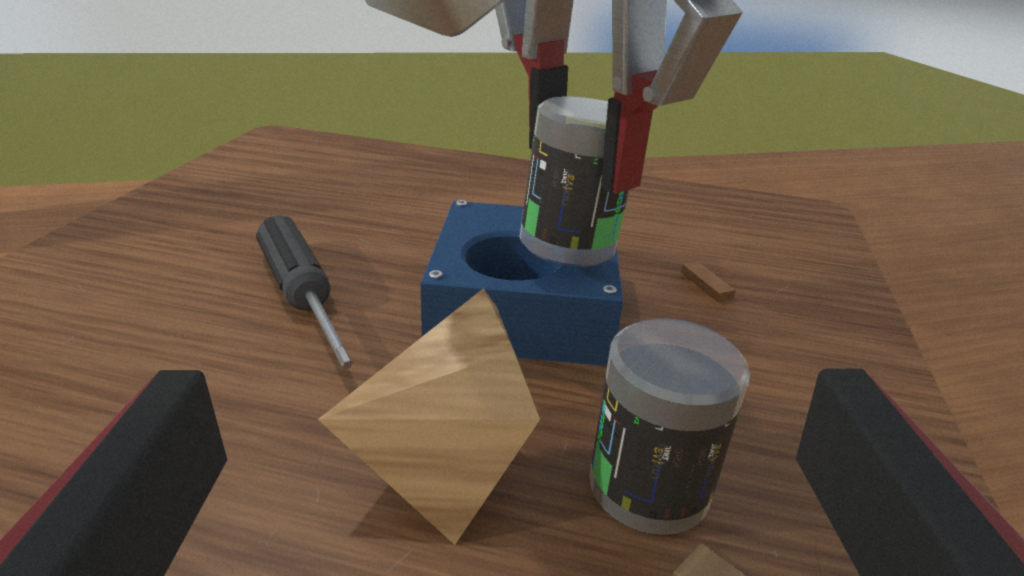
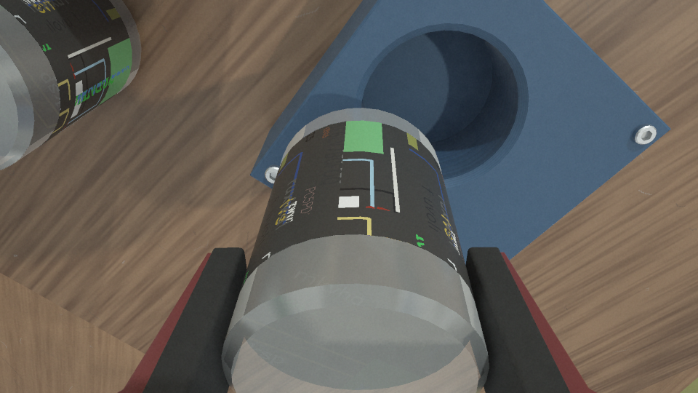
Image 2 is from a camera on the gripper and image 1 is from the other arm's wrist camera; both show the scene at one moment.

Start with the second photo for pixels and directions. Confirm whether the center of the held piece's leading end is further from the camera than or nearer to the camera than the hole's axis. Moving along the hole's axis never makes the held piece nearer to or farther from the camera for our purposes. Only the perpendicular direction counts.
further
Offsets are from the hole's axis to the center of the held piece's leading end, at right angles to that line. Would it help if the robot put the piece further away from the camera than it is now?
No
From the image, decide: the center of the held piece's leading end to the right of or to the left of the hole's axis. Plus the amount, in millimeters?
24.0 mm left
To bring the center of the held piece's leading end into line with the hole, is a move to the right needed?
yes
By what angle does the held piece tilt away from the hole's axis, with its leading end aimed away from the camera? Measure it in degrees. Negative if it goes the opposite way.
-4
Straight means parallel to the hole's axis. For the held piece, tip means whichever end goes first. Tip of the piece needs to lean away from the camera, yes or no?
Yes
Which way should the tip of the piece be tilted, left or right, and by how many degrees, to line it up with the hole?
Left, 2 degrees
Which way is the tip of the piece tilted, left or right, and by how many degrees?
Right, 2 degrees
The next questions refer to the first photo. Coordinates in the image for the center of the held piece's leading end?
[566, 245]
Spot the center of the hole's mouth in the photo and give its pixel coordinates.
[512, 253]
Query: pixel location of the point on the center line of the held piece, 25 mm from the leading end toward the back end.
[576, 191]
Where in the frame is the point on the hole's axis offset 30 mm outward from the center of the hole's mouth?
[516, 192]
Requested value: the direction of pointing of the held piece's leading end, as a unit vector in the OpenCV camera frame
[-0.12, 0.86, 0.50]
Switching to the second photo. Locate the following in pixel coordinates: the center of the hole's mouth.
[440, 115]
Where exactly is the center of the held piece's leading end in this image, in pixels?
[360, 177]
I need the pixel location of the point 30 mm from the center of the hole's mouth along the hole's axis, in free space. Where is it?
[463, 166]
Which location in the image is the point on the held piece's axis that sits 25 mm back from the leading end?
[358, 241]
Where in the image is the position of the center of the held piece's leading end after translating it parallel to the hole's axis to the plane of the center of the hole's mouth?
[359, 158]
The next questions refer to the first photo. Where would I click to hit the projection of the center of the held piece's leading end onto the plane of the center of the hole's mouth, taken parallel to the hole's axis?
[564, 268]
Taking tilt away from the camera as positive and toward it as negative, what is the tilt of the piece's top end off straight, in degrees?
+2°
